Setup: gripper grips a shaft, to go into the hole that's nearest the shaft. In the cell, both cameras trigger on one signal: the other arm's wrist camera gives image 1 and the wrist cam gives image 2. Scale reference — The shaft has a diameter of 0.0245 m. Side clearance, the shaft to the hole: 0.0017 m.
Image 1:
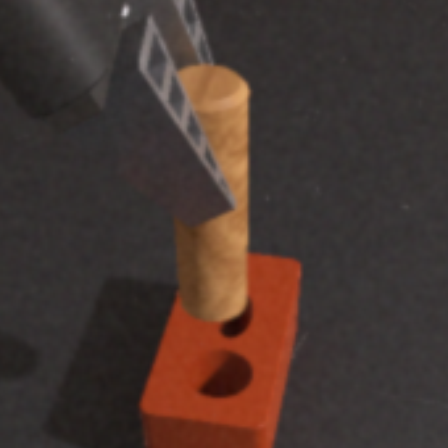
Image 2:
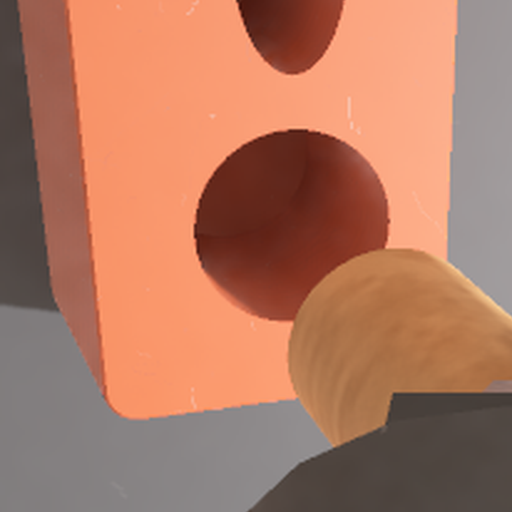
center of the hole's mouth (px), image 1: (219, 373)
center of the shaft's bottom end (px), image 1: (213, 303)
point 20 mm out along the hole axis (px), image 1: (218, 335)
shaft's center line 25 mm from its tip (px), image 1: (211, 246)
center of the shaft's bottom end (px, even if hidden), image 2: (382, 339)
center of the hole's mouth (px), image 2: (295, 228)
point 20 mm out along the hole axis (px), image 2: (344, 280)
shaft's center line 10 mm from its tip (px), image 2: (414, 374)
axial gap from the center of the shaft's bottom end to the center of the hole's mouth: 36.4 mm
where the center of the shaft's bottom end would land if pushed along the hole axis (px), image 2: (287, 237)
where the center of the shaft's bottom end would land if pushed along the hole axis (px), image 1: (215, 374)
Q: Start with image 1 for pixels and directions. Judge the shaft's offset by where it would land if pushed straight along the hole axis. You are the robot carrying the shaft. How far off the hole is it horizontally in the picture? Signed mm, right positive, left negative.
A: -1.4 mm
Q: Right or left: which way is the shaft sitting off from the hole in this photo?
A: left
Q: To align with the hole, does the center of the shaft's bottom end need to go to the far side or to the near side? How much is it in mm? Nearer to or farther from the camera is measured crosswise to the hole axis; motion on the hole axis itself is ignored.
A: 0.9 mm to the far side
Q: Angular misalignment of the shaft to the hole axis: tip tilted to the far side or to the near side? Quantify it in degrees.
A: 0°
